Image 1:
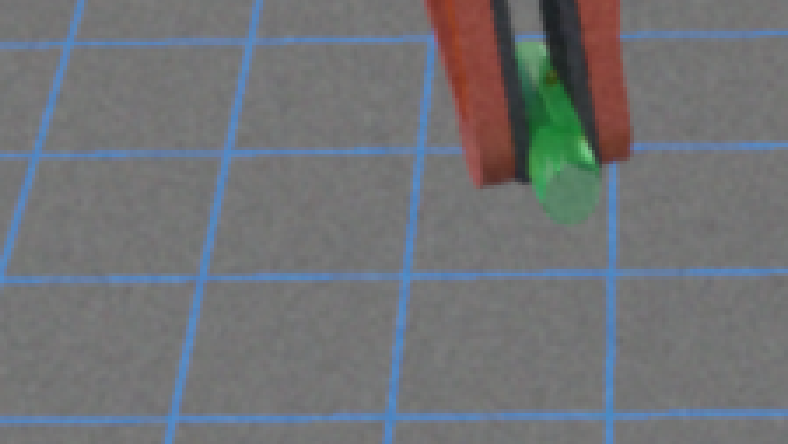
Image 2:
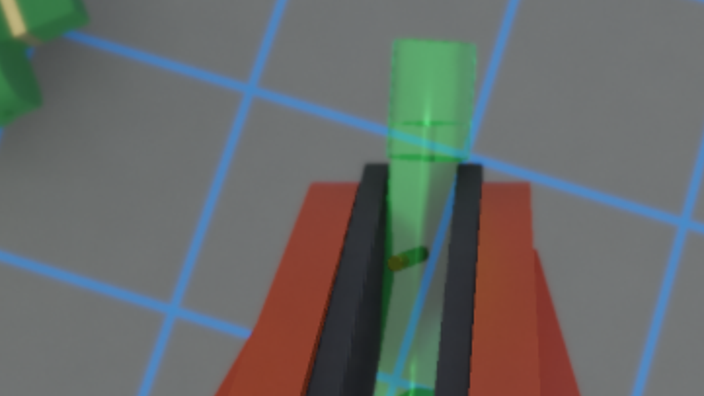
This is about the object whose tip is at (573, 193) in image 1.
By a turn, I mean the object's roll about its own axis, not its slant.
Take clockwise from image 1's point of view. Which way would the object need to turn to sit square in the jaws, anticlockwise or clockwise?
anticlockwise
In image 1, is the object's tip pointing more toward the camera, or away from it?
toward
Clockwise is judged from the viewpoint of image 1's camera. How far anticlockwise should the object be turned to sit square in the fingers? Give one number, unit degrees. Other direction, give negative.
14.1
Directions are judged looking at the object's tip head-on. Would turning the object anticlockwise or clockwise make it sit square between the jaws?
anticlockwise
